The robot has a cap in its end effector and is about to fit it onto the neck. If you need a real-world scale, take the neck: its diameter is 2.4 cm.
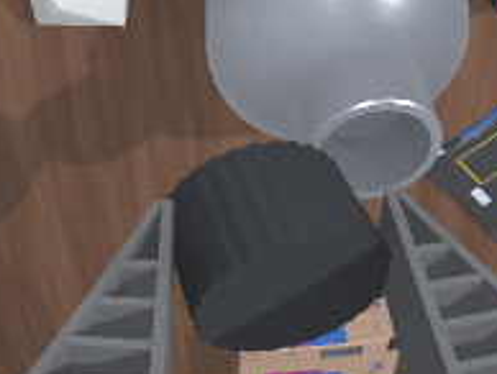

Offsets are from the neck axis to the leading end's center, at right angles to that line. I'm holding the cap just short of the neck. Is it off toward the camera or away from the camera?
It's off away from the camera.
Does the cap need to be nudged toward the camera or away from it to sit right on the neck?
Toward it
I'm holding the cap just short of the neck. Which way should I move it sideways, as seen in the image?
Right.
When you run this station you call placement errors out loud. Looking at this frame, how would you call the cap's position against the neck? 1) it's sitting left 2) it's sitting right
1
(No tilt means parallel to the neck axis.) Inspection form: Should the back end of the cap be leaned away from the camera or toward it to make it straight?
The back end should be leaned 5.3° toward the camera.
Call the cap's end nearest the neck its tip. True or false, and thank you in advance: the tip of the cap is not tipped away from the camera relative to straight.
True
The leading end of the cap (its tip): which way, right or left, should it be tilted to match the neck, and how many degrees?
Right, 13.1°
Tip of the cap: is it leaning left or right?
Left.
